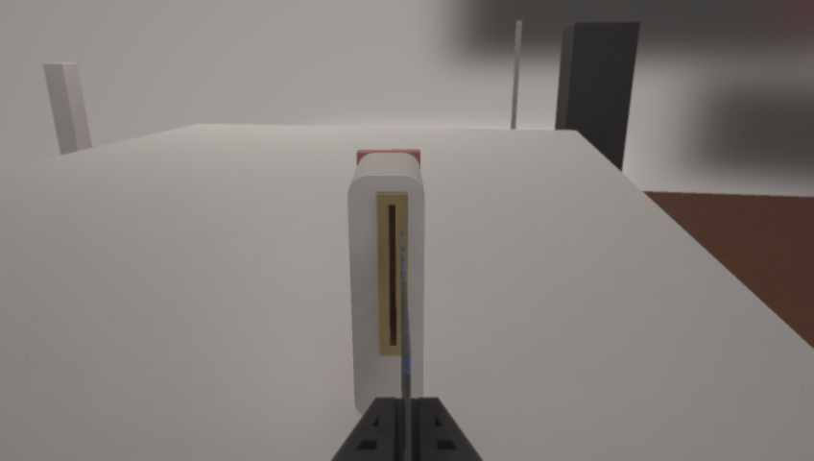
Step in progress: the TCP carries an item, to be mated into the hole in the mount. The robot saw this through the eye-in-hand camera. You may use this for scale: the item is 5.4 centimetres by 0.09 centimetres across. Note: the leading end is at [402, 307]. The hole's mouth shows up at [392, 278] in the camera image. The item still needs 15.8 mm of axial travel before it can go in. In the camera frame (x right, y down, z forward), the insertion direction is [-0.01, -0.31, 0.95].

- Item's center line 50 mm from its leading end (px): [404, 385]
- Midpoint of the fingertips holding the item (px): [406, 412]
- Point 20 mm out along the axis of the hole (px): [391, 302]
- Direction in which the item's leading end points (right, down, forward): [-0.02, -0.25, 0.97]
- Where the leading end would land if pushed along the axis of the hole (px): [401, 288]

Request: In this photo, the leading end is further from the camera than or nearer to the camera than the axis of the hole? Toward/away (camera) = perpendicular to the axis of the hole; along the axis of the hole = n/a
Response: Further

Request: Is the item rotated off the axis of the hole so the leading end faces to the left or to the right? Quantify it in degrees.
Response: Left, 0.5°

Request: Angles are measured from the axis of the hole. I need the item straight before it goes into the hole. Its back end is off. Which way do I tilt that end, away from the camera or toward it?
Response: Away from the camera.

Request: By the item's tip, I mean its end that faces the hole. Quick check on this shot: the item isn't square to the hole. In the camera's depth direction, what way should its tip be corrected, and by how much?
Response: Toward the camera, 3.3°
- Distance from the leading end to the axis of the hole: 5.2 mm
